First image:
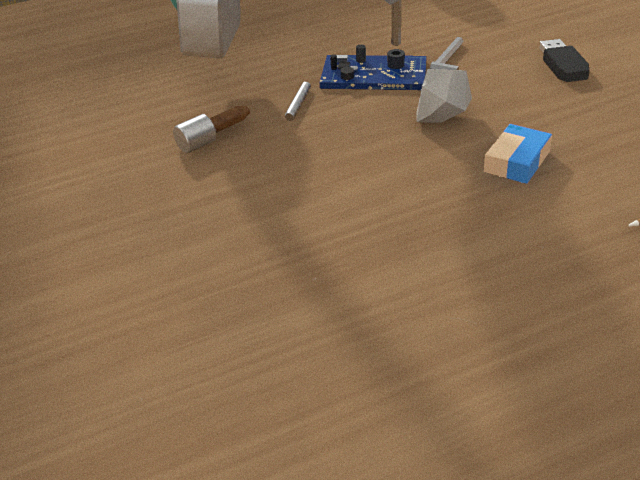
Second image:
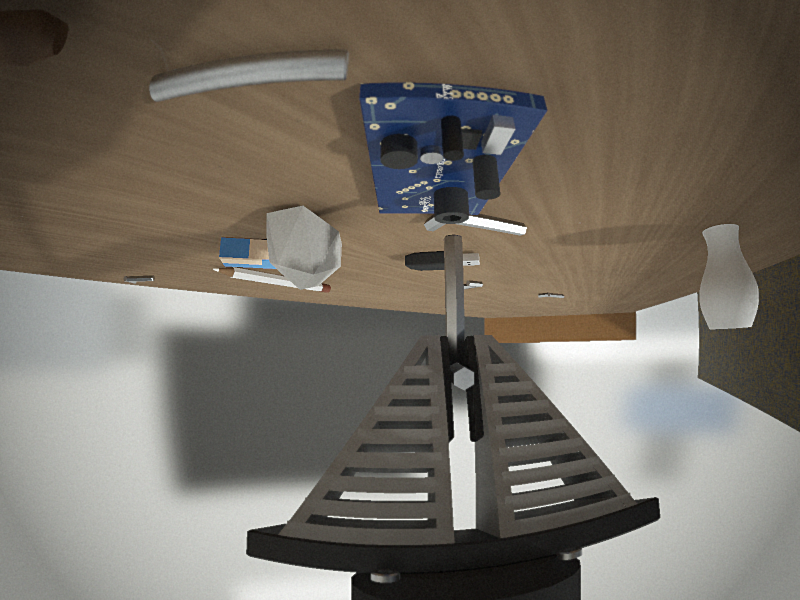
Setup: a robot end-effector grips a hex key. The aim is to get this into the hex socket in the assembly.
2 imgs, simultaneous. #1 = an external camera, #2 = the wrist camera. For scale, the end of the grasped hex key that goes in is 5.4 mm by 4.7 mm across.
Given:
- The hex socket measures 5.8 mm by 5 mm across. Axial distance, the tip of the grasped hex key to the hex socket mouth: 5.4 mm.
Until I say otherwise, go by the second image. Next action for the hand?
It's lined up and straight, so slide it straight in.
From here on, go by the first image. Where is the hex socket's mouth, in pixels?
[396, 53]
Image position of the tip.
[396, 44]
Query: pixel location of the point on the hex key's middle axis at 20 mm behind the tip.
[396, 9]
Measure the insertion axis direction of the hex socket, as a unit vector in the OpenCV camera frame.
[0.06, 0.78, 0.62]
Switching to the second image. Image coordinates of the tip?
[452, 236]
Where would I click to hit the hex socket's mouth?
[451, 218]
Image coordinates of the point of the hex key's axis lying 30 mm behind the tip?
[454, 348]
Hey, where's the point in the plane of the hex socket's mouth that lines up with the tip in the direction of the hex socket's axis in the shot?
[451, 218]
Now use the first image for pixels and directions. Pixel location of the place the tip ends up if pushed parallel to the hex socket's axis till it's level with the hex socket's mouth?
[396, 53]
